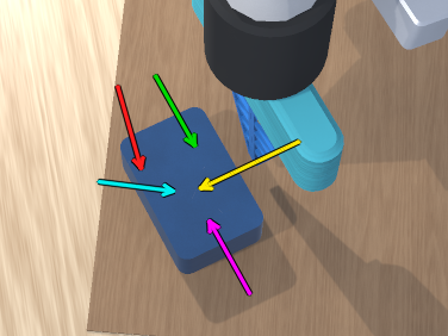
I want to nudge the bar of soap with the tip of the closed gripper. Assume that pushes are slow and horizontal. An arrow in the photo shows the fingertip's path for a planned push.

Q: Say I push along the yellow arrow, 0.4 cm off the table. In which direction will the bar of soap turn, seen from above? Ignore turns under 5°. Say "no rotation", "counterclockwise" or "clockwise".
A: no rotation
